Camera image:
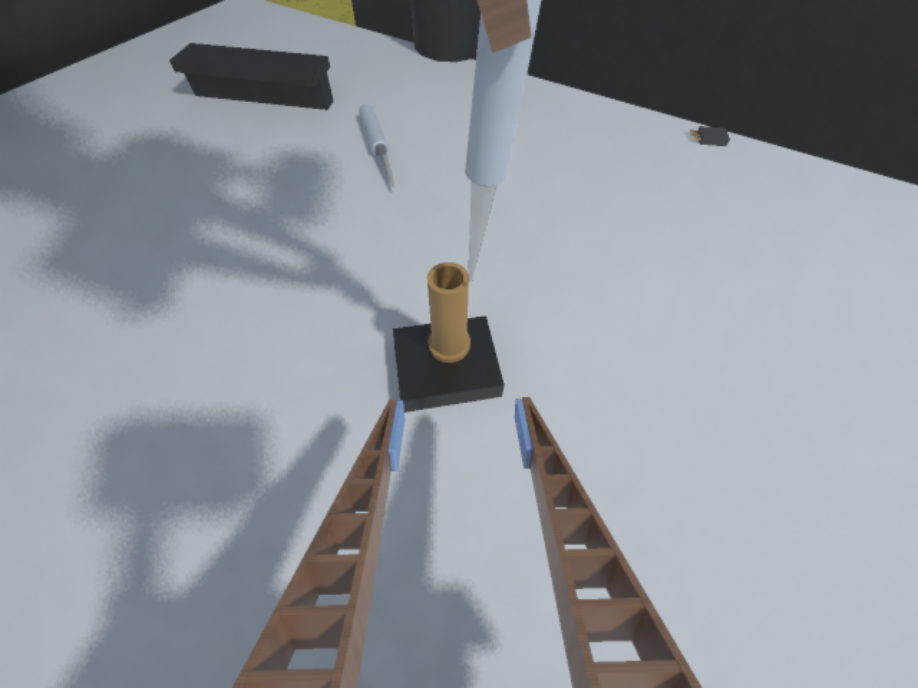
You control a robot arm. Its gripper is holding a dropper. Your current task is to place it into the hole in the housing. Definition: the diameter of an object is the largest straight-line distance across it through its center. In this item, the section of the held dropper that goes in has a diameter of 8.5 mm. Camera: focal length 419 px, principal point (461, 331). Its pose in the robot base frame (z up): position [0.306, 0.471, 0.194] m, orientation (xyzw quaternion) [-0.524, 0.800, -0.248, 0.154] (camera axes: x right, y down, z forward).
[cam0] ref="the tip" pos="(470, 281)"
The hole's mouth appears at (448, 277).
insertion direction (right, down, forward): [-0.01, 0.56, 0.83]
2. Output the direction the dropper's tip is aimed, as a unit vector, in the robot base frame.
[0.01, 0.07, -1.00]
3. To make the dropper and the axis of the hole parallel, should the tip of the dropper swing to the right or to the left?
right
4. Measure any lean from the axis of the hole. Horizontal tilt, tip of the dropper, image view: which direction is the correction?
Right
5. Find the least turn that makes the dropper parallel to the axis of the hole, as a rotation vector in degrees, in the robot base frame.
[-4, 0, 0]
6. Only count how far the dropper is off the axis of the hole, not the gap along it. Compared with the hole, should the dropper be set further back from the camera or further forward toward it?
Further back
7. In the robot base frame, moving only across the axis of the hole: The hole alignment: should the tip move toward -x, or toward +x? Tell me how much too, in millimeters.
+x, 8.0 mm
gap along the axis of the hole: 3.6 mm
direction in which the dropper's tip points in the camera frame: [-0.08, 0.58, 0.81]
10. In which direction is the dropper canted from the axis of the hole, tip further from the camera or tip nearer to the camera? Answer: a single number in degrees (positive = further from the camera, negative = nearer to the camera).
-1
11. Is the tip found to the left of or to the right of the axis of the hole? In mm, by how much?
right, 8.8 mm
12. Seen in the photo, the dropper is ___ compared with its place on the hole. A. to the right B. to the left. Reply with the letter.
A
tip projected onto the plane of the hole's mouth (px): (469, 286)
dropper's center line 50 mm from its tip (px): (486, 167)
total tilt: 4°
